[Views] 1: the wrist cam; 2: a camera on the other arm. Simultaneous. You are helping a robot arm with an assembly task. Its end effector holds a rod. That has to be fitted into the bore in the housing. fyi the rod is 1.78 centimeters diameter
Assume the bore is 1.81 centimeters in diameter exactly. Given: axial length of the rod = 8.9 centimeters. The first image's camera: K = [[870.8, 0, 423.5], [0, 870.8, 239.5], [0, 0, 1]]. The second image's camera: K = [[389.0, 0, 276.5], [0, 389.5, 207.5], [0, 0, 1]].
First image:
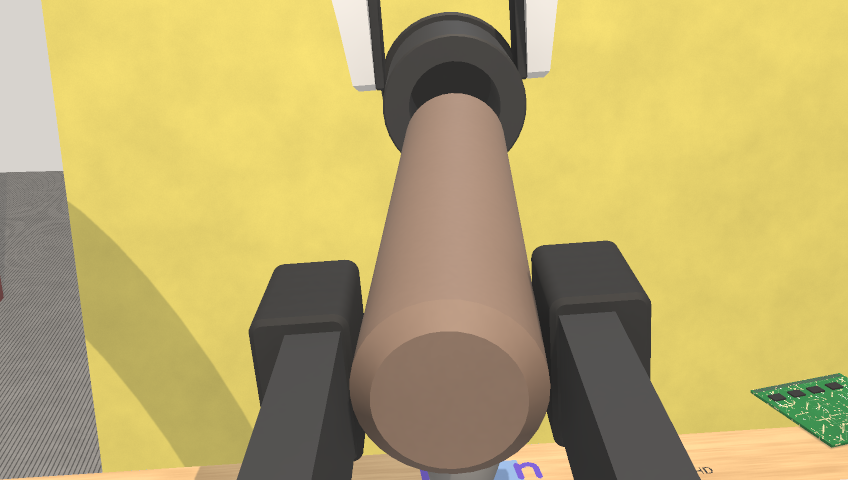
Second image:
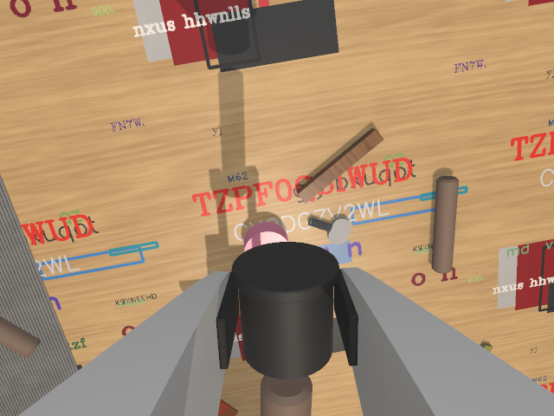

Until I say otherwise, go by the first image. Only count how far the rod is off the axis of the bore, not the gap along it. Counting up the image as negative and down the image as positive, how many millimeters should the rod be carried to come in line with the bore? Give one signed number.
-2.7 mm
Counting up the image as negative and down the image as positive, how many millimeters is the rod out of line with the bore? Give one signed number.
+2.7 mm
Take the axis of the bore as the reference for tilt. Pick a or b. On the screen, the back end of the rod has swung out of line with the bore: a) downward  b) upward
a
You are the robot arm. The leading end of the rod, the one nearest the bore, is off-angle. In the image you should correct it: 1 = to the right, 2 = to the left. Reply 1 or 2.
2
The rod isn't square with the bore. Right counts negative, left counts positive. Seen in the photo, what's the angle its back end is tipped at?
2°
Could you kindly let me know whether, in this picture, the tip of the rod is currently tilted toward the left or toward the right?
The tip is tilted toward the right.
